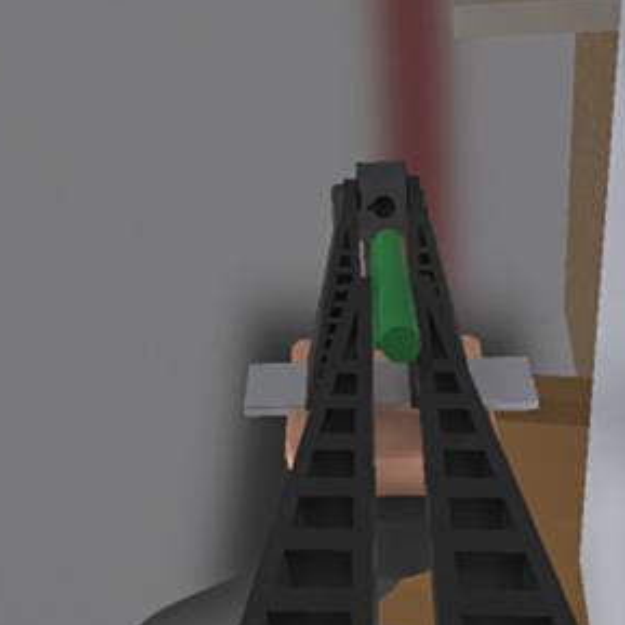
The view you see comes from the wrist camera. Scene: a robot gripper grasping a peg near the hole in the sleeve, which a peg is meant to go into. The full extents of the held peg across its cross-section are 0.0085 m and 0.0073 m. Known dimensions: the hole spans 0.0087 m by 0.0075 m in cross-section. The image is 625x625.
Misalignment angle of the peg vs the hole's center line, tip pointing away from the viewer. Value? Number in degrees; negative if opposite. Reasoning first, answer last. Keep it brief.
Tip at (388, 242)
50 mm back along its center line: (398, 326)
If it were straight, that would be at (401, 353)
The difference has a component of 25.9 px toward the viewer
At about 4.58 px/mm, that's 25.9 / 4.58 = 5.7 mm
Its rear end leans asin(5.7 / 50) = 7° that way, so its tip points away from the viewer
So: 7
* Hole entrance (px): (384, 207)
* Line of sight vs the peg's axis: 19 degrees
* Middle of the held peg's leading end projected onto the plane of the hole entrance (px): (384, 207)
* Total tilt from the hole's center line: 7 degrees
